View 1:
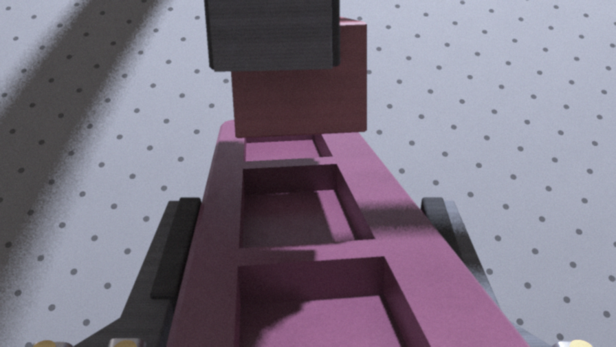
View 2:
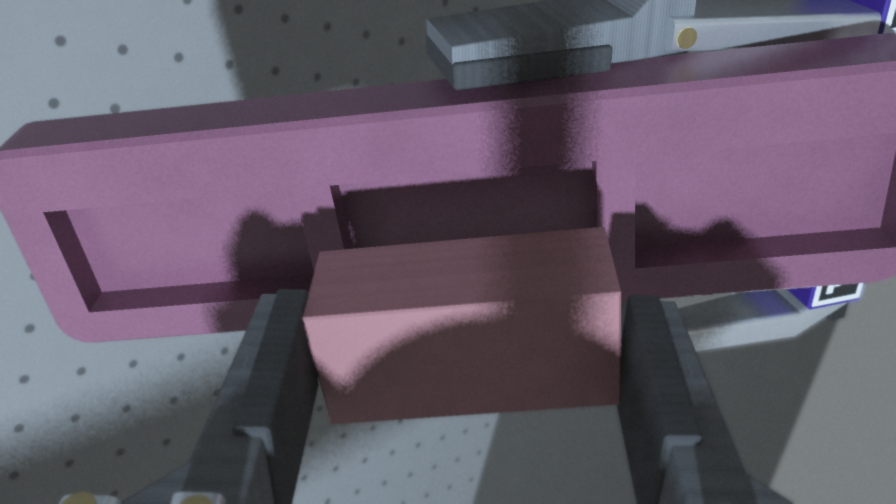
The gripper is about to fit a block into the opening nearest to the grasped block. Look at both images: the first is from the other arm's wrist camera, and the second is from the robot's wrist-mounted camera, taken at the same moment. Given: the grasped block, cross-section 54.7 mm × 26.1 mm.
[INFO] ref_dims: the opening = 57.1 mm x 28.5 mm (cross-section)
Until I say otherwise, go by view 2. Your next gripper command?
It's lined up and straight, so push it straight in.

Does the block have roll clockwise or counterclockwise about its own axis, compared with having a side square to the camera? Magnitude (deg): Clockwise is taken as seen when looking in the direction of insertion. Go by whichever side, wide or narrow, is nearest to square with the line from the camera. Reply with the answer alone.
counterclockwise, 6 degrees

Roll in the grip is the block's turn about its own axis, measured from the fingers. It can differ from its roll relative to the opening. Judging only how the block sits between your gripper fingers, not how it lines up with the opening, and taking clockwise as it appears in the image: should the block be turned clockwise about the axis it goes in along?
Yes

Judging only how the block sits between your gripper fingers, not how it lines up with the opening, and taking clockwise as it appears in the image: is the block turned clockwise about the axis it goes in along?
No

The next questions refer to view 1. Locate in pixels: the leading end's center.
(292, 109)

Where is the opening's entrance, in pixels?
(297, 197)

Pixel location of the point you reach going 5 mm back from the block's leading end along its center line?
(291, 88)

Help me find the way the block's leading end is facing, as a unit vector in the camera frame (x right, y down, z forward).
[0.03, 0.95, 0.30]

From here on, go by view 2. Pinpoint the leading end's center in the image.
(467, 292)

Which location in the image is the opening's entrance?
(468, 229)

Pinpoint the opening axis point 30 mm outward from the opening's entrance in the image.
(466, 313)

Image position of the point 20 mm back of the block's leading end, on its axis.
(466, 359)

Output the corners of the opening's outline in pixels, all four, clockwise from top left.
(329, 185), (596, 160), (598, 271), (353, 291)

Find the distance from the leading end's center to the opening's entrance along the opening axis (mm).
22.8 mm

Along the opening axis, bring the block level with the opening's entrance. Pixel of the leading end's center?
(468, 231)

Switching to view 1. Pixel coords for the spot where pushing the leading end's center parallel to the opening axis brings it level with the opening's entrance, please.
(295, 197)

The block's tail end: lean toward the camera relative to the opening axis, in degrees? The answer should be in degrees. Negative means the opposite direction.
0
